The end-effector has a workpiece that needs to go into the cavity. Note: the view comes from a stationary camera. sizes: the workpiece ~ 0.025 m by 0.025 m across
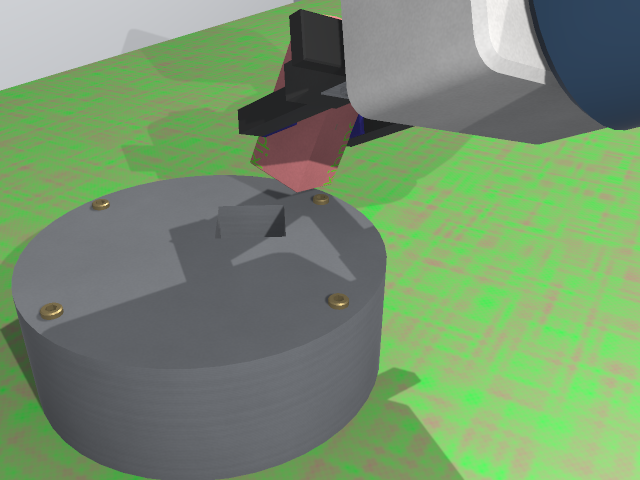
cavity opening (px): [251, 220]
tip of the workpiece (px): [291, 174]
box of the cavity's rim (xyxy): [214, 204, 286, 238]
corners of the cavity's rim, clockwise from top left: [218, 206], [284, 204], [286, 236], [214, 238]
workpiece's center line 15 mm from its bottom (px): [303, 141]
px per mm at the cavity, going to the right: 2.5
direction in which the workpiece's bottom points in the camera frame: [-0.34, 0.84, 0.43]
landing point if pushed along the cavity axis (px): [291, 201]
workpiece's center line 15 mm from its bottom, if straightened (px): [290, 139]
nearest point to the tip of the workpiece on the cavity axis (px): [249, 191]
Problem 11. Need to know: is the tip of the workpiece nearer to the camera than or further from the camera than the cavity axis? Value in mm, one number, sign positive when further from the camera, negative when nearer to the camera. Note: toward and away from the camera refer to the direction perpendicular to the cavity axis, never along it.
+15.9
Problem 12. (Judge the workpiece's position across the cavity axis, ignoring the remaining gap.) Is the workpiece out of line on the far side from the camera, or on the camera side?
On the far side from the camera, 15.9 mm.
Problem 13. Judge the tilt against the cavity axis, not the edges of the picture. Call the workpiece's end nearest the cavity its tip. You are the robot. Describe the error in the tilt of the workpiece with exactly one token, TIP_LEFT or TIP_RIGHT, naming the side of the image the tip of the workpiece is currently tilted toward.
TIP_LEFT
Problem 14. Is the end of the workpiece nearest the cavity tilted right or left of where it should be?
left
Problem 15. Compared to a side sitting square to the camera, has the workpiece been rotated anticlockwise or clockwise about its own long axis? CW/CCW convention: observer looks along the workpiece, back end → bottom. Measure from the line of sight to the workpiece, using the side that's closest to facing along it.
clockwise
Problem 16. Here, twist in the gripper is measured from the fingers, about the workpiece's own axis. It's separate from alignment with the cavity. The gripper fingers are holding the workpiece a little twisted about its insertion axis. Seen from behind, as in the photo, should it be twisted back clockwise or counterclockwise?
Clockwise
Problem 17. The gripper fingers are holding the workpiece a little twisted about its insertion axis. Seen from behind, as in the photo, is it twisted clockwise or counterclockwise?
Counterclockwise
